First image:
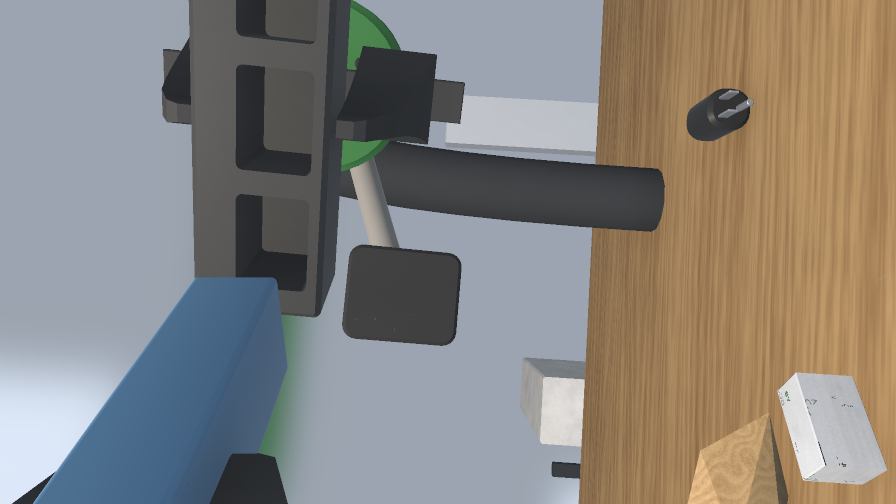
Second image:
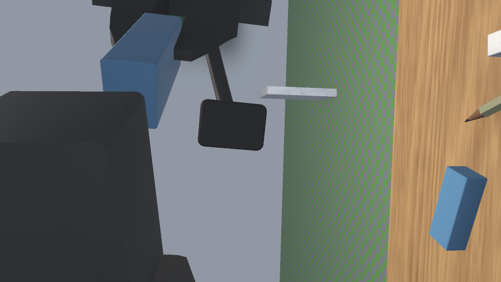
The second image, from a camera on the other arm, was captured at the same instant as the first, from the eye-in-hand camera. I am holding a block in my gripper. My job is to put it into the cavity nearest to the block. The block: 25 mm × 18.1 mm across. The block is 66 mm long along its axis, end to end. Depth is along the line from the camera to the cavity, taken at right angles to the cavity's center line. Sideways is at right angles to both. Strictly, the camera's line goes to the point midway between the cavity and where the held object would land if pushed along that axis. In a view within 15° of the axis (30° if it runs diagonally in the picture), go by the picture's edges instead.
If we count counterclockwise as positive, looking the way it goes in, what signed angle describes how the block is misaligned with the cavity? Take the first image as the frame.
6°
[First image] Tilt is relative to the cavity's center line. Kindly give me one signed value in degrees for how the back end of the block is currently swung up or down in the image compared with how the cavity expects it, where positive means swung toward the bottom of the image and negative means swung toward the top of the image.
+7°
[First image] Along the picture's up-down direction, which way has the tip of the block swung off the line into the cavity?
Upward
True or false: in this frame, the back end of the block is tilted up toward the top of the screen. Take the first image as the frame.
False
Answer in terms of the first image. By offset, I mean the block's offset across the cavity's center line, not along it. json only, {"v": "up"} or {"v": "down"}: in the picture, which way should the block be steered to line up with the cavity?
{"v": "up"}
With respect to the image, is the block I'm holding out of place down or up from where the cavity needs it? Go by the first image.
down
